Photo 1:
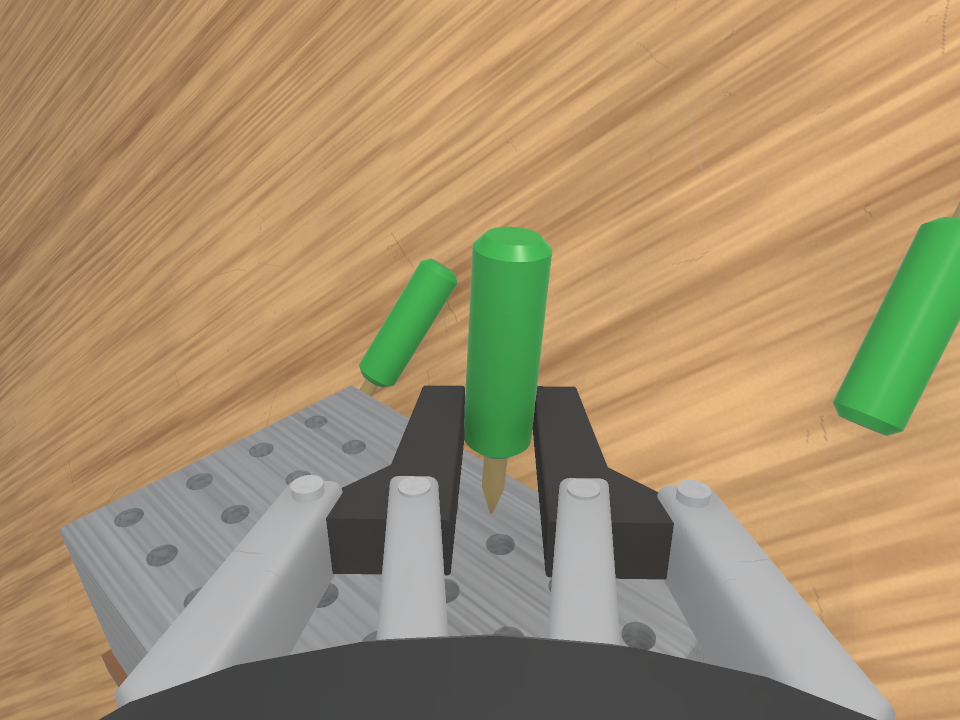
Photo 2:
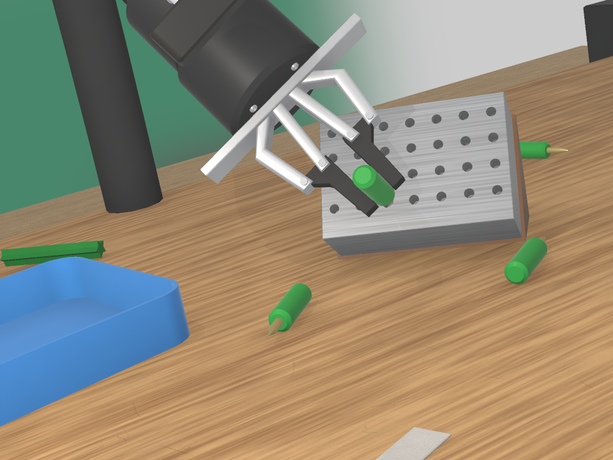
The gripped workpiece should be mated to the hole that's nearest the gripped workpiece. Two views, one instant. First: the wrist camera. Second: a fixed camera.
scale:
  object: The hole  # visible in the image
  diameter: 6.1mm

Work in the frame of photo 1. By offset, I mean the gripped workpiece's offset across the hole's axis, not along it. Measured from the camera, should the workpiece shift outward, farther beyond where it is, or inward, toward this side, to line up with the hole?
Inward

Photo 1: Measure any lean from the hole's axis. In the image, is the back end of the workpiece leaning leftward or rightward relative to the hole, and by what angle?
Rightward, 4°

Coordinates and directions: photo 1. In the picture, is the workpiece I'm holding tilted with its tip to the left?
Yes

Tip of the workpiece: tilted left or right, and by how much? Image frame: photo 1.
Left by 4°

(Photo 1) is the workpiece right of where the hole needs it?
no

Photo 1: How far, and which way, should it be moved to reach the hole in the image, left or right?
1.9 mm right

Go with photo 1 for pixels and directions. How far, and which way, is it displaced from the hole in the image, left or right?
1.9 mm left
